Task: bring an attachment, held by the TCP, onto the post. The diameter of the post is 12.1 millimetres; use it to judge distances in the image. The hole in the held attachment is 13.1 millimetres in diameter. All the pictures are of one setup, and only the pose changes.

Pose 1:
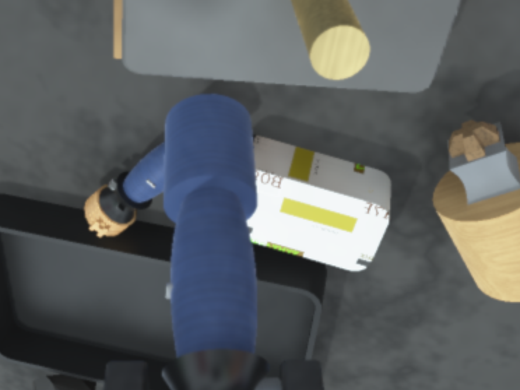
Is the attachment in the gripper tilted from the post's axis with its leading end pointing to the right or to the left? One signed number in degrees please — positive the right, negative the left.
4.1

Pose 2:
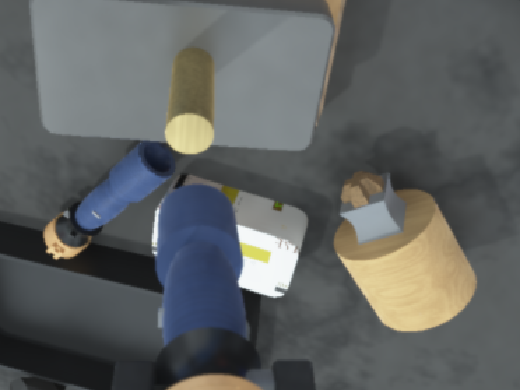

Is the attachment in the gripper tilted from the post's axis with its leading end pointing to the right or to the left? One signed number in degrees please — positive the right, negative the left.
-2.7

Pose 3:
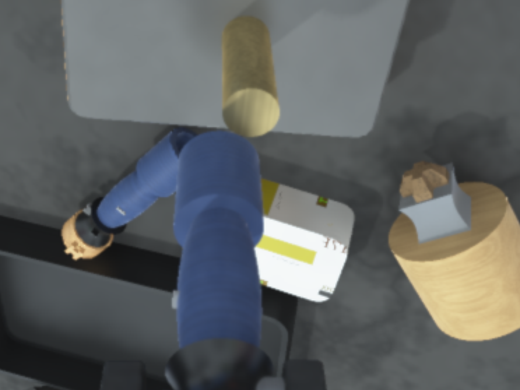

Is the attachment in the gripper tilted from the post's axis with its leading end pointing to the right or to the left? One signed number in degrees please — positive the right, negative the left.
-0.2

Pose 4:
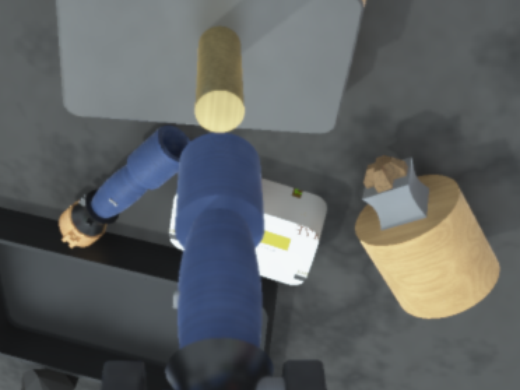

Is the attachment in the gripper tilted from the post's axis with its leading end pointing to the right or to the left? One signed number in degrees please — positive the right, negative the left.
0.0

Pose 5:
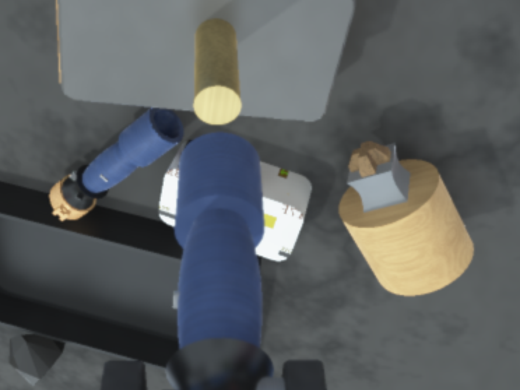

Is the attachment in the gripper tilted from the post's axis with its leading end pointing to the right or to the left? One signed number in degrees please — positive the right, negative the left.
0.9

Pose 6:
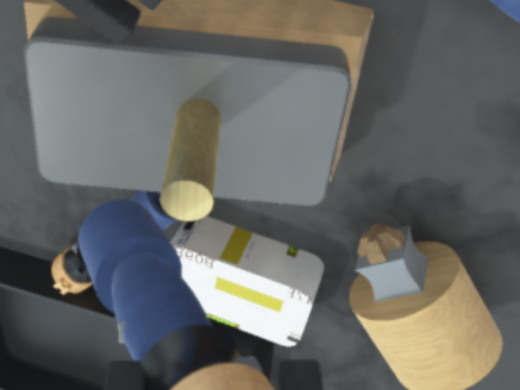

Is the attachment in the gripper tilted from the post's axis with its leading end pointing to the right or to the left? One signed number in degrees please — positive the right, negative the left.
-18.6

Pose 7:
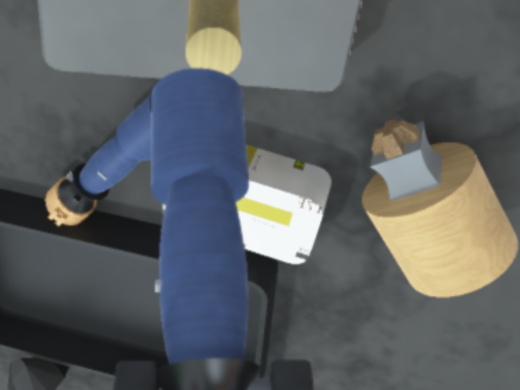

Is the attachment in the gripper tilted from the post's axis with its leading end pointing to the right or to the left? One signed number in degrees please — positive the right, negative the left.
-3.4

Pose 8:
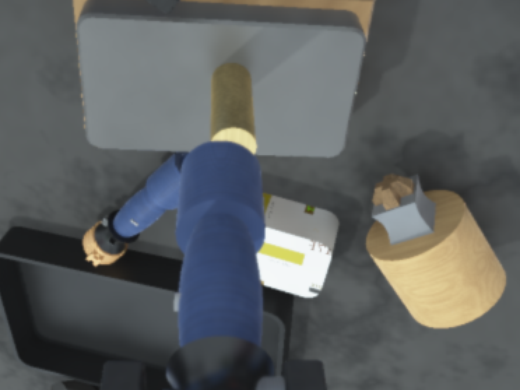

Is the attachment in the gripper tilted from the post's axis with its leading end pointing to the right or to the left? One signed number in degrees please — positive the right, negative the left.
0.2
